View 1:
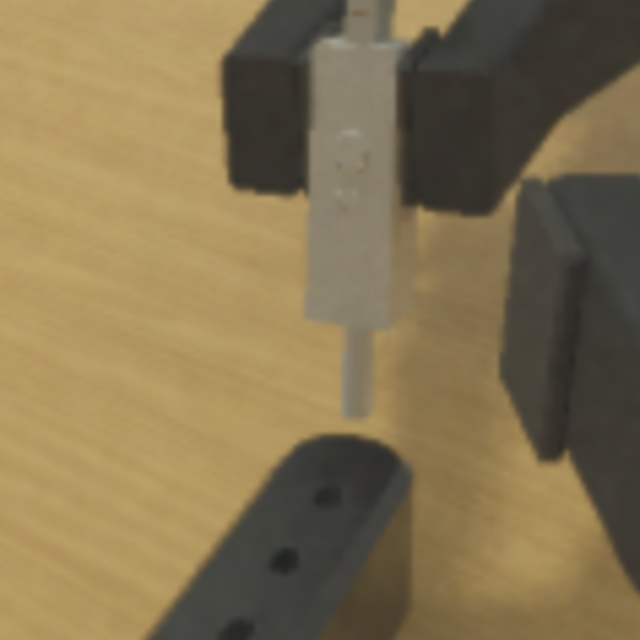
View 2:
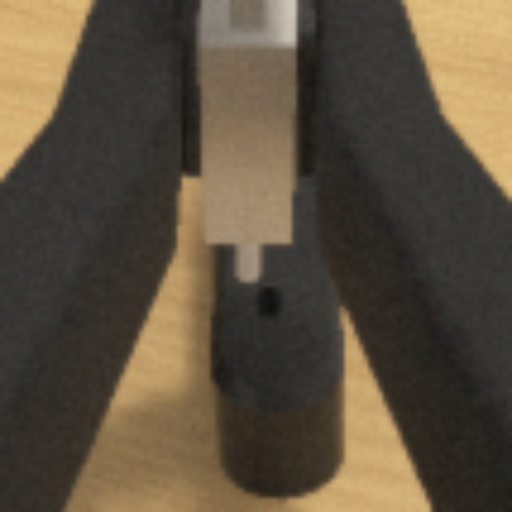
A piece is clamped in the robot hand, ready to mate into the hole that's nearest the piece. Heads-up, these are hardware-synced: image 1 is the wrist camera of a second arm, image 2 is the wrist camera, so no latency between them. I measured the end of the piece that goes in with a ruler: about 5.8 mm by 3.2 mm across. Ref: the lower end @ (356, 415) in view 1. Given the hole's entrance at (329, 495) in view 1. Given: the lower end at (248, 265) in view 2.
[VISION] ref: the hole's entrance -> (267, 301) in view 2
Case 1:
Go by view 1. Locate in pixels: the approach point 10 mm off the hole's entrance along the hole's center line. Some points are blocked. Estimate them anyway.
(330, 423)
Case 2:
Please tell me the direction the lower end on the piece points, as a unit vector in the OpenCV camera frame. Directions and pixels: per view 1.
[-0.02, 1.00, 0.08]
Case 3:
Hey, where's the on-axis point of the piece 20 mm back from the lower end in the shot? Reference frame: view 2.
(248, 168)
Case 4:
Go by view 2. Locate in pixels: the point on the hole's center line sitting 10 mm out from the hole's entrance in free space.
(265, 247)
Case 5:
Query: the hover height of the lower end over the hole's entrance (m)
0.0100
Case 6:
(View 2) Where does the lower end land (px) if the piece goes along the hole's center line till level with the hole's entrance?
(251, 318)
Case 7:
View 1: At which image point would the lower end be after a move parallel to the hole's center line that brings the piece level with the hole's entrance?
(355, 487)
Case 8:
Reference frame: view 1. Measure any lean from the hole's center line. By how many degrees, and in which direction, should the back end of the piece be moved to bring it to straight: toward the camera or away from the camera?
10.8°, toward the camera
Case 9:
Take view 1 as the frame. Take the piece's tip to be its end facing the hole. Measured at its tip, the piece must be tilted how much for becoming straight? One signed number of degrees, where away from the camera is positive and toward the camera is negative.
+10.8°
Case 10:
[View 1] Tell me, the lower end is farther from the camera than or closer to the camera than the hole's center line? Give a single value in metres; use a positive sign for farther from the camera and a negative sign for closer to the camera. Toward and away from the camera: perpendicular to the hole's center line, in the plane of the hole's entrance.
0.0026
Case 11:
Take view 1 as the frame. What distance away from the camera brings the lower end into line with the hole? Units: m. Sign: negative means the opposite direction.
-0.0026
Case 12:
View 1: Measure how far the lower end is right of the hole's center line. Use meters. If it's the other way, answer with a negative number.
0.0032
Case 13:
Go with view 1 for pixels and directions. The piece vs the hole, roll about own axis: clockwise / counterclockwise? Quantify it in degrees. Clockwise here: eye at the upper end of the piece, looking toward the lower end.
Can't tell exactly from this view: somewhere between 9.0 degrees clockwise and 29.0 degrees counterclockwise. A closer look or another angle would help.
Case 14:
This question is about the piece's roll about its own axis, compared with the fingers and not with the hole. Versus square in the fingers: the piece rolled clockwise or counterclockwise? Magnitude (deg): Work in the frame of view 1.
Can't tell exactly from this view: probably between 28.0 degrees clockwise and 9.0 degrees counterclockwise. A closer look or another angle would help.
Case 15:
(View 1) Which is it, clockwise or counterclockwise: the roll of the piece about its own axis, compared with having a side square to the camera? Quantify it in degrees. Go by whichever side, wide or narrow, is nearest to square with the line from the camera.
Hard to tell from this view: probably between 29.0 degrees clockwise and 25.0 degrees counterclockwise. A closer look or another angle would help.
